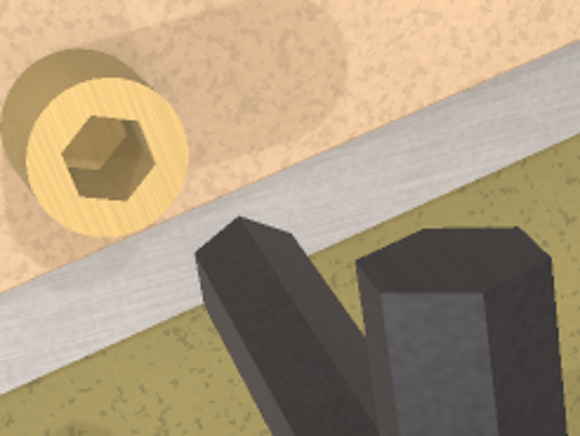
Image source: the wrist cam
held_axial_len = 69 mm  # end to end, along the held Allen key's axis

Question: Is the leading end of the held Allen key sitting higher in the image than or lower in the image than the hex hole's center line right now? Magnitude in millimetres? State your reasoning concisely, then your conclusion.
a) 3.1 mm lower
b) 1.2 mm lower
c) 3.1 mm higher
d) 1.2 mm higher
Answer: Leading end at (246, 267), hex hole at (109, 159)
Gap along the axis ≈ 41.5 mm
Pushed straight in, it lands at (111, 126)
Its miss has a component of 31.8 px toward the top of the picture
Scale that way ≈ 10.1 px/mm
Offset = 31.8 / 10.1 = 3.1 mm
So: c

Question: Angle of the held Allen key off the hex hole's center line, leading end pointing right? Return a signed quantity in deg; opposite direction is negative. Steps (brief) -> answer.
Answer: Leading end at (246, 267)
30 mm back along its center line: (336, 414)
If it were straight, that would be at (388, 415)
The difference has a component of 51.3 px left
At about 14.49 px/mm, that's 51.3 / 14.49 = 3.5 mm
Its rear end leans asin(3.5 / 30) = 7° that way, so its leading end points right
So: 7

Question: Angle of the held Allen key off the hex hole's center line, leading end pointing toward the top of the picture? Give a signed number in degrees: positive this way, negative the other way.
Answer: -1

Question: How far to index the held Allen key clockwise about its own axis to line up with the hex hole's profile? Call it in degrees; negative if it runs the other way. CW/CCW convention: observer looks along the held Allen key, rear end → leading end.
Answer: -11
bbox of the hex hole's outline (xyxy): [63, 116, 153, 200]
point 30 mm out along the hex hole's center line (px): (200, 259)
